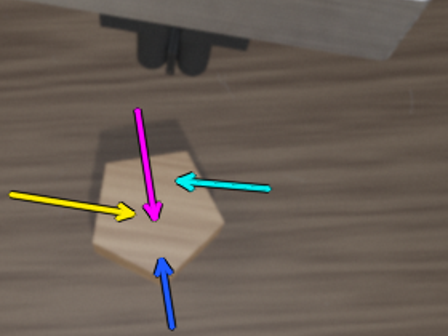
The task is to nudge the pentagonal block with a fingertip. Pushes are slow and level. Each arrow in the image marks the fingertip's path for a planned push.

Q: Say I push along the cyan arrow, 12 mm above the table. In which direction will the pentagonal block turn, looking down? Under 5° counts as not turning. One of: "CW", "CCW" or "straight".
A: CCW
